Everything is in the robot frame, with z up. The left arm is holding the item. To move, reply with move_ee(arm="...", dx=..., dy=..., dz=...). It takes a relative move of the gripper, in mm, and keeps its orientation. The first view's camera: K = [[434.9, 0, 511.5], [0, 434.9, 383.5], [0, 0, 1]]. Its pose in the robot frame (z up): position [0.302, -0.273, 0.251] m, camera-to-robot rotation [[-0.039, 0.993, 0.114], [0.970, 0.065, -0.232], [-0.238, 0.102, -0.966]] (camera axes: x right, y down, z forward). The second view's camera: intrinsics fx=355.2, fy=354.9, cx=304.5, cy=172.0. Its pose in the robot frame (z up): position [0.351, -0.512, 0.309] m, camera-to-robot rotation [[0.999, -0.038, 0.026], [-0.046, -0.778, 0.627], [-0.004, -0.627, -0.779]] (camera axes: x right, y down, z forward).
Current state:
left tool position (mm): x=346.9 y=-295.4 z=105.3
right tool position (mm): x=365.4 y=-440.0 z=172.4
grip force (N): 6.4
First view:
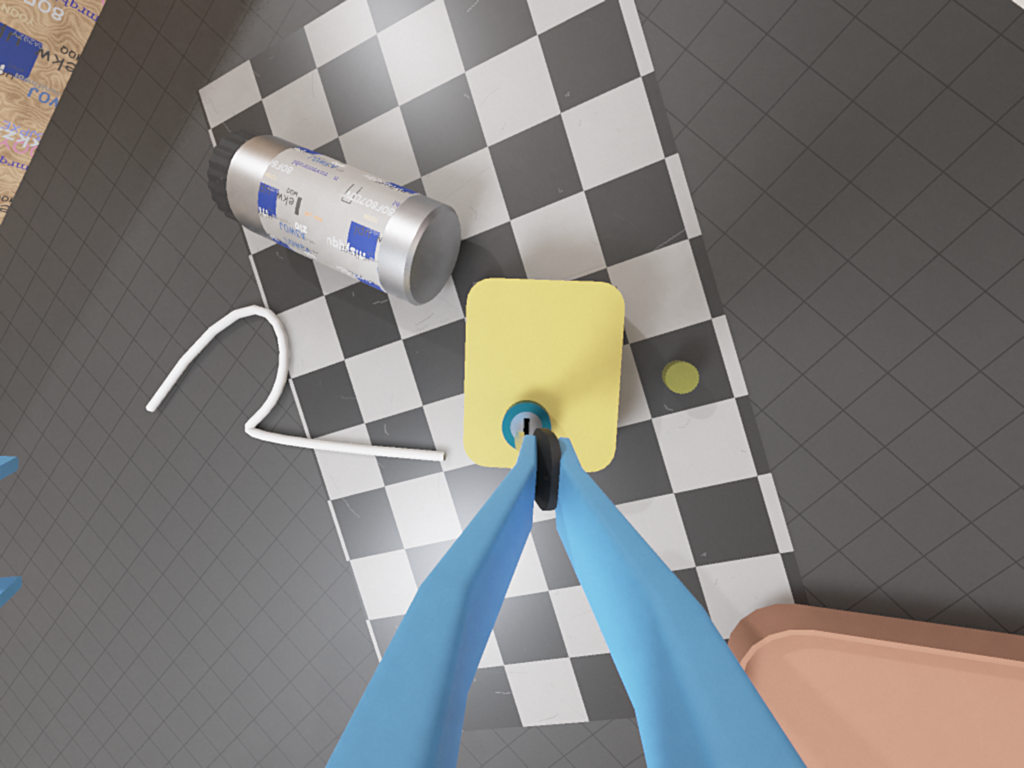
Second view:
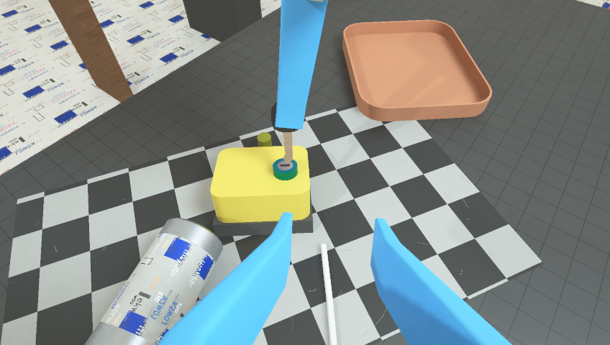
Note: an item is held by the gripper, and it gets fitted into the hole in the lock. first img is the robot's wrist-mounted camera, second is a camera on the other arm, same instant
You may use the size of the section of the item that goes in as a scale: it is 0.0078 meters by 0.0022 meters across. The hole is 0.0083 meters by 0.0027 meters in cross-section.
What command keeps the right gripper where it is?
move_ee(arm="right", dx=0.0, dy=0.0, dz=0.0)
